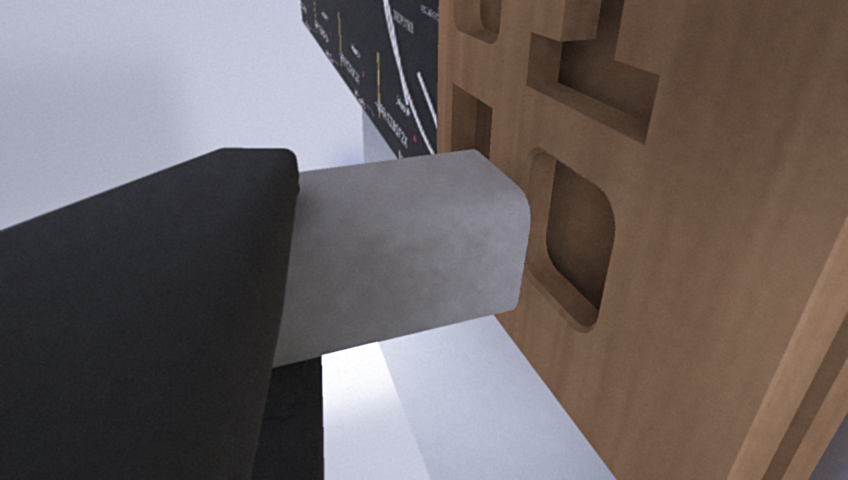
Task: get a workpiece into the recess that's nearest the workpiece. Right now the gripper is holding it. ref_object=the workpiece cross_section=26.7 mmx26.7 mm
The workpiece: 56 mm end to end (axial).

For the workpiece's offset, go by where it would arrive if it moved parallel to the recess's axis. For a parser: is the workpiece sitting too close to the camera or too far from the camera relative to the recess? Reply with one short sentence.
It is too far from the camera.
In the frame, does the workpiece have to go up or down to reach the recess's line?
It has to go down in the frame.
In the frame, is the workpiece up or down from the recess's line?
It's up from the line in the frame.
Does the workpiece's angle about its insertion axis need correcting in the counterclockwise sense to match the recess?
Yes.
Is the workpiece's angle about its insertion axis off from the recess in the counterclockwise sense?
No.
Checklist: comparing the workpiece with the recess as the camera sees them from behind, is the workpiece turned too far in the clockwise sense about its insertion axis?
Yes
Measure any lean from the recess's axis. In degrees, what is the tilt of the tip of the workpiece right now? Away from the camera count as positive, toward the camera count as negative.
+1.7°
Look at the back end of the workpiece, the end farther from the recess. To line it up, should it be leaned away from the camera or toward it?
Away
